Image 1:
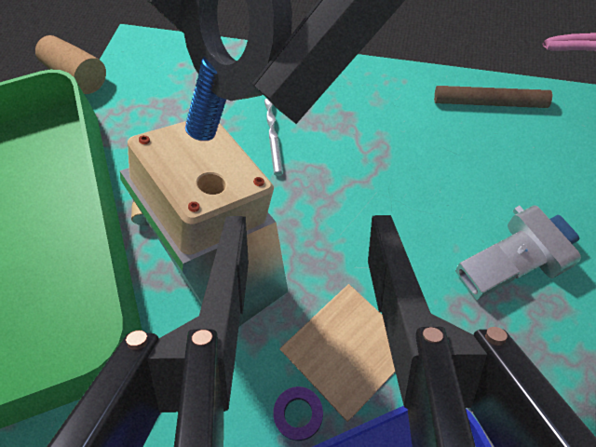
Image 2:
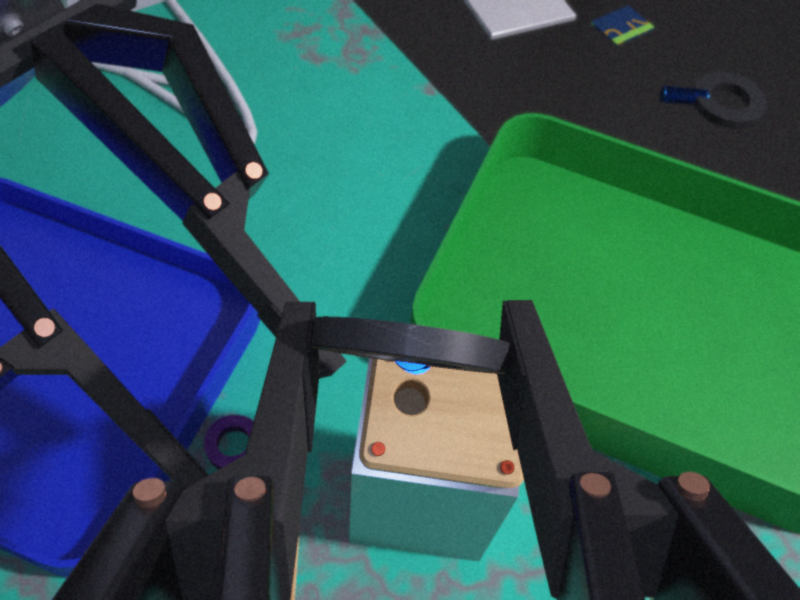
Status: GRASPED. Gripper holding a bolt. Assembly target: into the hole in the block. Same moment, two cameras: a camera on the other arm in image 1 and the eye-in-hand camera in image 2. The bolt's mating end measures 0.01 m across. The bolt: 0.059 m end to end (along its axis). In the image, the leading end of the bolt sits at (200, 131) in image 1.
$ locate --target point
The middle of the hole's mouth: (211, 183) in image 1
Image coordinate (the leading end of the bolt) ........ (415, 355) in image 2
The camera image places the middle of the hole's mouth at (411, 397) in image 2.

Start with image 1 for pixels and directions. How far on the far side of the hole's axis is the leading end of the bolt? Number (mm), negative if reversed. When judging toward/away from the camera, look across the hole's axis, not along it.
-4.8
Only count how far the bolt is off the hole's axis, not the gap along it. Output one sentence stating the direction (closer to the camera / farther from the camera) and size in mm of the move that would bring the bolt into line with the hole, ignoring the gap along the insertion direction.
Move it 4.8 mm farther from the camera.
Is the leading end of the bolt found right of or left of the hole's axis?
left
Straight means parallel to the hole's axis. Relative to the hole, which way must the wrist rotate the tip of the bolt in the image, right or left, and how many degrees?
Right, 8 degrees
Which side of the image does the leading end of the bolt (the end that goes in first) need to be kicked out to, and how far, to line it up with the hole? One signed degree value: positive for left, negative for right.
-8°
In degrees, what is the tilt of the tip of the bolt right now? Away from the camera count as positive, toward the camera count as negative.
-2°
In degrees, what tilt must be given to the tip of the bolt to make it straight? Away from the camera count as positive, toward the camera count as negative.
+2°
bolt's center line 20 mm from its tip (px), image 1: (215, 78)
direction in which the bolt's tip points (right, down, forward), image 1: [-0.35, 0.64, 0.68]
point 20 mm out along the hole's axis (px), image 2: (413, 388)
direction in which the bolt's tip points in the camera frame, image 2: [0.05, 0.12, 0.99]
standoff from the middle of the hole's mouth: 28.0 mm
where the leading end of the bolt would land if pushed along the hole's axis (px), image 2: (411, 371)
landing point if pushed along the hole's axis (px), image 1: (194, 191)
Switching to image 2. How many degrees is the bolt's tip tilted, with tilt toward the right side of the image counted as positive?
4°
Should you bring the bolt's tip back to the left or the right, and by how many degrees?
The left, 4°
